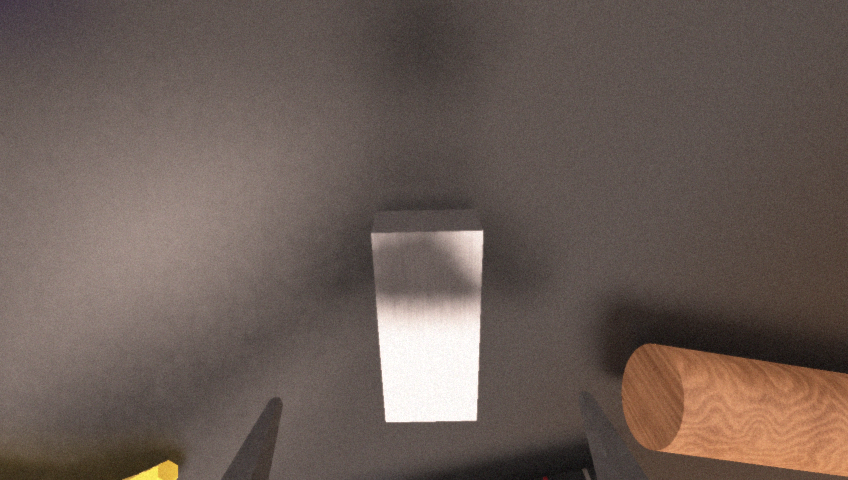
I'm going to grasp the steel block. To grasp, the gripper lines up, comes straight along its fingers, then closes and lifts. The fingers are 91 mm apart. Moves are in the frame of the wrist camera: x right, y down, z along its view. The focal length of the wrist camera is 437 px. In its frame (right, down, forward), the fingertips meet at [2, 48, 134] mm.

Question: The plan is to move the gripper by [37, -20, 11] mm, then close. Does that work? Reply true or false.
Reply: false

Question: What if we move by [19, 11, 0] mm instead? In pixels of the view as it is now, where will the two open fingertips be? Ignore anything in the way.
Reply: [342, 435] and [640, 429]

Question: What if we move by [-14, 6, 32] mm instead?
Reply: [271, 385] and [511, 380]
